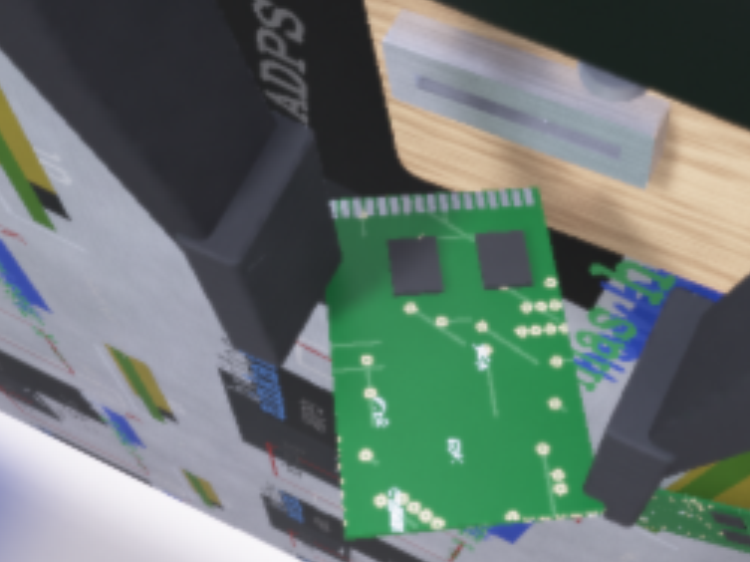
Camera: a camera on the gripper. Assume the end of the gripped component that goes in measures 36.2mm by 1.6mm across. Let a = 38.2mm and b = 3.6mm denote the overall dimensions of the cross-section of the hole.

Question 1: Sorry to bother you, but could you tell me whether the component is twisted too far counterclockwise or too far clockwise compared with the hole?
Clockwise

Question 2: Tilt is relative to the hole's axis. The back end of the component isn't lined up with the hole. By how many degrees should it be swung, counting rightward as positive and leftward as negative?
-27°

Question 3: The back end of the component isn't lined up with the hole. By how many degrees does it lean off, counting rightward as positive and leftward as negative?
+27°

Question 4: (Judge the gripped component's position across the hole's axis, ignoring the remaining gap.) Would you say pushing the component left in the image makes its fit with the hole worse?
Yes

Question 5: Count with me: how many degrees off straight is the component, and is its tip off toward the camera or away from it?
22 degrees, away from the camera.

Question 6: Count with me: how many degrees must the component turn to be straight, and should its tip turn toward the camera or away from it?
22 degrees, toward the camera.

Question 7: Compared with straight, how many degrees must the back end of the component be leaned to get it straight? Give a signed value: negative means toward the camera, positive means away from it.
+22°
